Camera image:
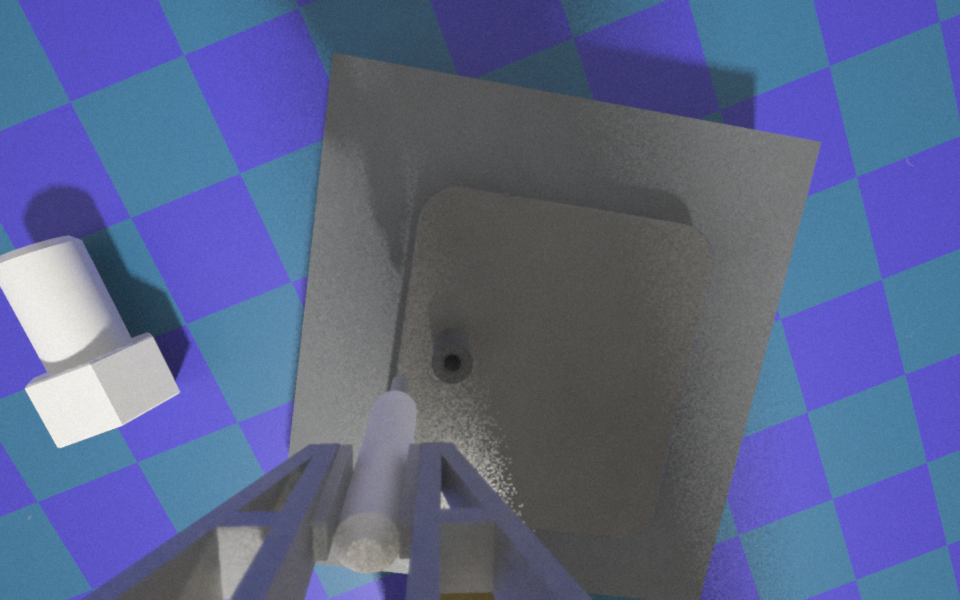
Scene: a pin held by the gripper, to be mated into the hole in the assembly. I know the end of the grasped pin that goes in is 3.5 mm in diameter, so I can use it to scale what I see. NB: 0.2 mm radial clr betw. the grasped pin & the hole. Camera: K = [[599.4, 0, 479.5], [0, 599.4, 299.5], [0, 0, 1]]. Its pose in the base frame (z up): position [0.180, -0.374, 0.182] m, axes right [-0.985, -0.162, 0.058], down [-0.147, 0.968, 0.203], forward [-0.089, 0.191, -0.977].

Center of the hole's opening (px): [452, 364]
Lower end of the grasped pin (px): [402, 374]
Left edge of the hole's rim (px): [443, 363]
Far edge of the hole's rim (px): [451, 372]
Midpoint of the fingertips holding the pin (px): [381, 458]
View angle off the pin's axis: 19 degrees
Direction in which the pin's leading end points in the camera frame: [-0.06, -0.20, 0.98]
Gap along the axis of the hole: 1.1 mm
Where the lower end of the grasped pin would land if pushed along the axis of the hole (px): [402, 373]

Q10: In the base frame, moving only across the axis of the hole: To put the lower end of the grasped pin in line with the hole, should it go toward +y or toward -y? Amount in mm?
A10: -y, 3.5 mm

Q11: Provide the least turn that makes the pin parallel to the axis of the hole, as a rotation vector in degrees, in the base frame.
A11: [0, 0, 0]

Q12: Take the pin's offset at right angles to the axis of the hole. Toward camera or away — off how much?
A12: 2.8 mm away from the camera.

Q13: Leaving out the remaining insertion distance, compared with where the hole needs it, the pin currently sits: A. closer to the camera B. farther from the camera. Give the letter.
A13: B

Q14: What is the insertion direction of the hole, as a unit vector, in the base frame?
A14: [0.00, 0.00, -1.00]
